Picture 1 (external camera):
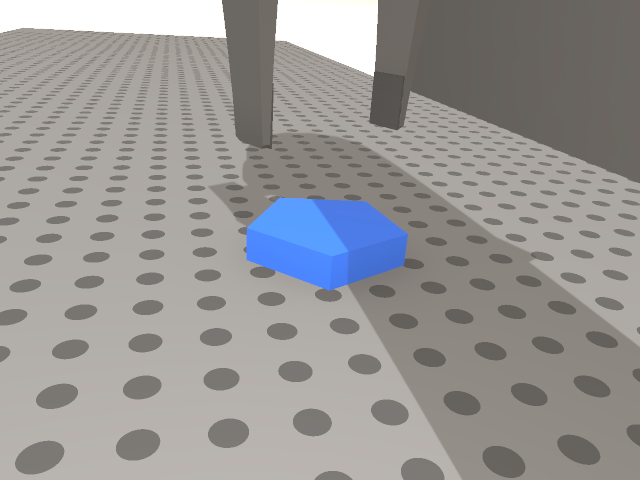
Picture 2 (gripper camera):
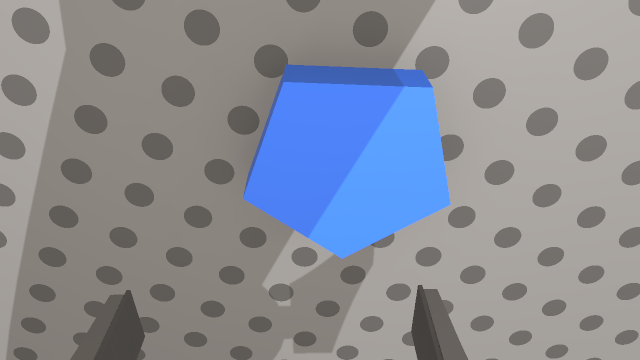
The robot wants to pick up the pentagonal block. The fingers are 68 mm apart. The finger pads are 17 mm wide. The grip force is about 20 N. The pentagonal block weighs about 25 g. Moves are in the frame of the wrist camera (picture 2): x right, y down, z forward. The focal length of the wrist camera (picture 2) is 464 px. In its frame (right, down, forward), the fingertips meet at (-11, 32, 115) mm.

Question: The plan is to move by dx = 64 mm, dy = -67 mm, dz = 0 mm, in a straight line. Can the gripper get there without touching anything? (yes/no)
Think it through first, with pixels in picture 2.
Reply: Path of the gripper's tip: (276, 311) to (536, 41)
Height above the table: 38 mm to 4 mm
After 69 mm, a finger hits the pentagonal block at (331, 83).
Answer: no

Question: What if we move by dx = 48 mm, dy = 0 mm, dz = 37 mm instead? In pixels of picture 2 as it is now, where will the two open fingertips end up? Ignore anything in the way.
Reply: (329, 280) and (536, 276)

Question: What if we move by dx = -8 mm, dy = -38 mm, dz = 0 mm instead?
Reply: (104, 159) and (380, 154)

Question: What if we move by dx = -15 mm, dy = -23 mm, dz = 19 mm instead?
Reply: (111, 213) and (348, 209)

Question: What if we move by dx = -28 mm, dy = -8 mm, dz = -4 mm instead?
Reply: (15, 284) and (300, 279)
